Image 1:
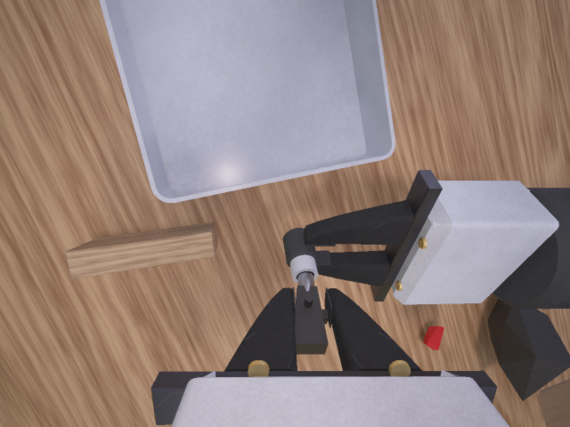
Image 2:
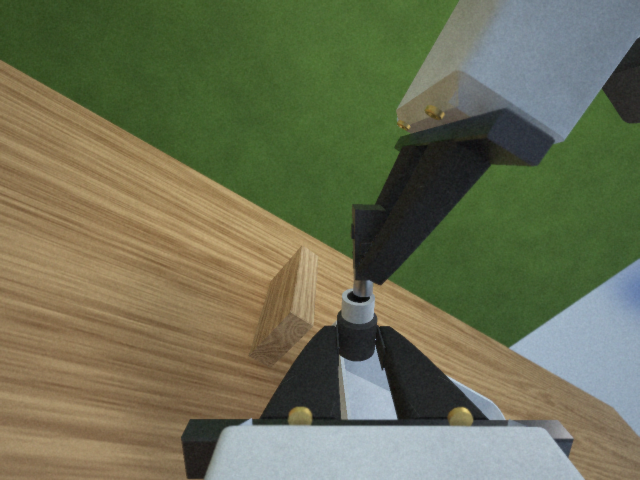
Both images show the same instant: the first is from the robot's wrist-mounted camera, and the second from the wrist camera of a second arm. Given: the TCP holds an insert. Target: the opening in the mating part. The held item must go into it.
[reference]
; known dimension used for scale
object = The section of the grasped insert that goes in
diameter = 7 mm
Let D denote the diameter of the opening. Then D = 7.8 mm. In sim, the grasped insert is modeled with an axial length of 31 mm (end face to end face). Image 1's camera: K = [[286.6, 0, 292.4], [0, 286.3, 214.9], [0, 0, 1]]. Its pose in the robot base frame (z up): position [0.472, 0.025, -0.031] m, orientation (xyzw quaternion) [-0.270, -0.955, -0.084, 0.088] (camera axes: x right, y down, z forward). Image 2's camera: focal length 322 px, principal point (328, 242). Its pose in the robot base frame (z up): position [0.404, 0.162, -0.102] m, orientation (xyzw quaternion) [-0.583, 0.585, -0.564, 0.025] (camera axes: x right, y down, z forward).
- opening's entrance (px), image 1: (305, 276)
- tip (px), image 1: (305, 277)
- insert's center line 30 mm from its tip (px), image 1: (309, 347)
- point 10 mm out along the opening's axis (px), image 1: (309, 296)
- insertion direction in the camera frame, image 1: [-0.14, -0.70, 0.70]
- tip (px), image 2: (362, 293)
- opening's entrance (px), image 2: (358, 296)
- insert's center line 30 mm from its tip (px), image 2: (368, 208)
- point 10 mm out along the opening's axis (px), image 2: (359, 271)
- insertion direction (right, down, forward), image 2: [-0.02, 0.93, 0.38]
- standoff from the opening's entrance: 1.3 mm
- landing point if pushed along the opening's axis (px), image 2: (362, 296)
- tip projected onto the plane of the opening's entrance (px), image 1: (305, 274)
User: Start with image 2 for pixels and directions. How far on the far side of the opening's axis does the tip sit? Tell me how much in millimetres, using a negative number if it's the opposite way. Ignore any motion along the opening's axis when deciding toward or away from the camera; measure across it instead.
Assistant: 0.3
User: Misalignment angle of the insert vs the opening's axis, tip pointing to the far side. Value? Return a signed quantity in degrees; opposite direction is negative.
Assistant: -8
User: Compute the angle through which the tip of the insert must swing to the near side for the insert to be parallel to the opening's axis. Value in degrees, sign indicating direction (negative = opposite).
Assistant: -8
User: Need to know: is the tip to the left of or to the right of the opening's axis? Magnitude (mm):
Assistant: right, 1.4 mm
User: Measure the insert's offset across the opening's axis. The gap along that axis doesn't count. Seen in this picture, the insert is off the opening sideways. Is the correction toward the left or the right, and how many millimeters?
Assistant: Toward the left, 1.4 mm
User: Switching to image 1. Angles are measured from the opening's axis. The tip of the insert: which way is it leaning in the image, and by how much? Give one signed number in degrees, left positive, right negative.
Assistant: -7°
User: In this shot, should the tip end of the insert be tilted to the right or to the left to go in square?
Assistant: It should be tilted to the left.
